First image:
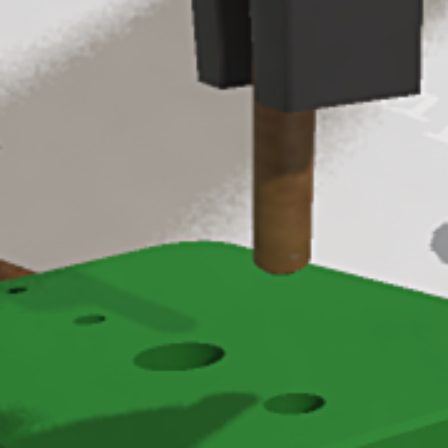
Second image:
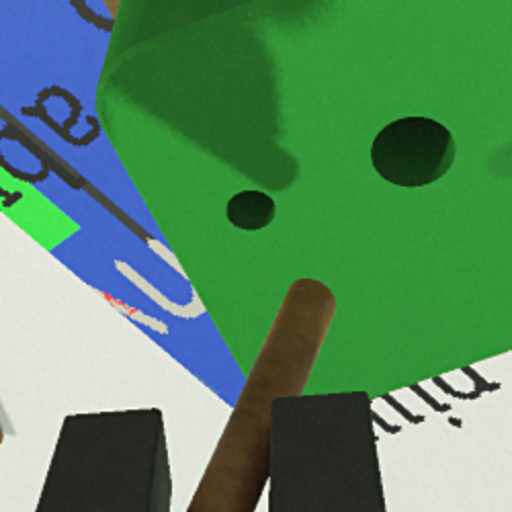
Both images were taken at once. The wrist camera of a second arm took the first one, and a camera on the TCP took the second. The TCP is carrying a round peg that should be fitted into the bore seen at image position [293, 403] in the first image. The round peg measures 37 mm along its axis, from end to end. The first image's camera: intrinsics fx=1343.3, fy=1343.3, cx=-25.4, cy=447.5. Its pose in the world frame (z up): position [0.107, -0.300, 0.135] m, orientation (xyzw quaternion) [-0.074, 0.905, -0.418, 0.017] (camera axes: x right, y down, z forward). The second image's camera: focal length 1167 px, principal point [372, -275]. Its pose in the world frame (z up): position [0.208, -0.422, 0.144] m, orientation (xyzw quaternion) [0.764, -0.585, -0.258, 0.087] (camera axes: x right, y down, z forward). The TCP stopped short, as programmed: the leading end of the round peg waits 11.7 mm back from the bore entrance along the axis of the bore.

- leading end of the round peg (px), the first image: [281, 263]
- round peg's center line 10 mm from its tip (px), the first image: [283, 171]
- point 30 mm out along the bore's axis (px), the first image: [279, 77]
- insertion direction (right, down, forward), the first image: [0.13, 0.93, 0.35]
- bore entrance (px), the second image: [250, 210]
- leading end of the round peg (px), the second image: [314, 294]
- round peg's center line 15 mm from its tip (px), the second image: [264, 410]
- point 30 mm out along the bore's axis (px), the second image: [236, 443]
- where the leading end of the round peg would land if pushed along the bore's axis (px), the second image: [313, 216]
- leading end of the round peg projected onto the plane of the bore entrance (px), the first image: [286, 378]
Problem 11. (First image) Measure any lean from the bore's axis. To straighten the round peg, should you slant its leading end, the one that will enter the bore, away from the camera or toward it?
toward
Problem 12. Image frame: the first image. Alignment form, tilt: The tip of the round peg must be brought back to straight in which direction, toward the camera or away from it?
The tip must be brought back 19° toward the camera.
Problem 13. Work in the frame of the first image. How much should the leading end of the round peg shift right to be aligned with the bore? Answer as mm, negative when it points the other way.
+0.6
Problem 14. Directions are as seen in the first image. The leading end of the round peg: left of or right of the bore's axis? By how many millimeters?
0.6 mm left
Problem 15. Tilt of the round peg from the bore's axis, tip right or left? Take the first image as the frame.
left
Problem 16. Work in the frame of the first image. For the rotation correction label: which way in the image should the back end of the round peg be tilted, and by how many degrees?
Left, 3°
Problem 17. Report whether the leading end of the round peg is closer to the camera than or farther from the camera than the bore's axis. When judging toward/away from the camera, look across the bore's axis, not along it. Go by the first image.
farther
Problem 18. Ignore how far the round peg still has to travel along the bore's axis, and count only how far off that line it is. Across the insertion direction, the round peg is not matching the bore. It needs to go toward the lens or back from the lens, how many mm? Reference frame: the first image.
Toward the lens, 7.3 mm.
